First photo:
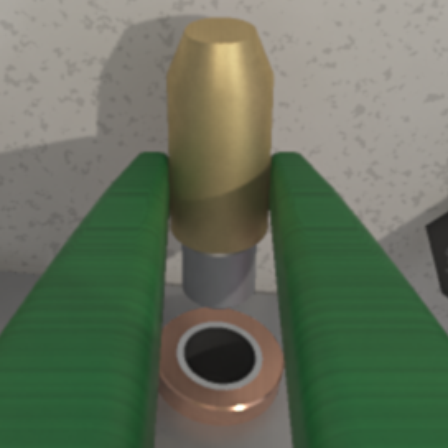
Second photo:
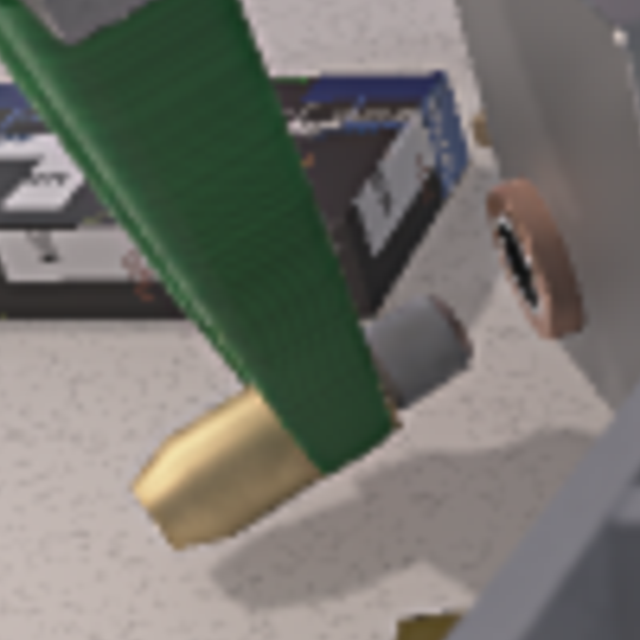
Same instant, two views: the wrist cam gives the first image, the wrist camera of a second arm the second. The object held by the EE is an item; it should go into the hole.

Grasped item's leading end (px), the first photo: (218, 293)
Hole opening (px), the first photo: (219, 354)
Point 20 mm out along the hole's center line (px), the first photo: (235, 275)
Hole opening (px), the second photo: (519, 266)
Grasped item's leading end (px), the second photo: (455, 324)
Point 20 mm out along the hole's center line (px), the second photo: (383, 317)
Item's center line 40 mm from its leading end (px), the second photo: (202, 486)
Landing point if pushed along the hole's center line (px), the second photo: (529, 296)
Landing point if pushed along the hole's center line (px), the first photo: (211, 335)

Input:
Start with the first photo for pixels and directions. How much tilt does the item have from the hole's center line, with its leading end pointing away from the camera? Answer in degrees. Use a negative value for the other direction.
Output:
-8

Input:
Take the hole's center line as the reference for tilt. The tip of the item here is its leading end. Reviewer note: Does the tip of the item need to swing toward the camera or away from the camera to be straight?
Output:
The tip needs to swing 8° away from the camera.

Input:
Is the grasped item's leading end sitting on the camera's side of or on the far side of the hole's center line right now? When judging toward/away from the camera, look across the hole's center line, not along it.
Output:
Far side

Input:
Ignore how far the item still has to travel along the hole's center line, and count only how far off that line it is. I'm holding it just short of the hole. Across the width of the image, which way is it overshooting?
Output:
To the left.

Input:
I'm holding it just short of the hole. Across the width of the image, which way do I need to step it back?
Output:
To the right.

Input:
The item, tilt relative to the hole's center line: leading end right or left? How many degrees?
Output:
Right, 8°

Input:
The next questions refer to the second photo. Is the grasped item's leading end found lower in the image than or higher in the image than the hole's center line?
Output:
Lower
